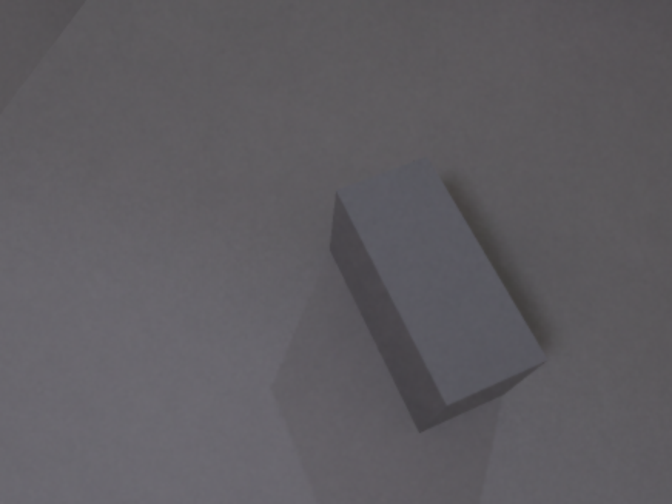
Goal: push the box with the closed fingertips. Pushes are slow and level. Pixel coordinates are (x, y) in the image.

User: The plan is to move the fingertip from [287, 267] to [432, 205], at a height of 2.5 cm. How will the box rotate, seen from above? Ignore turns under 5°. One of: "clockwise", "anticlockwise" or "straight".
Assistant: clockwise
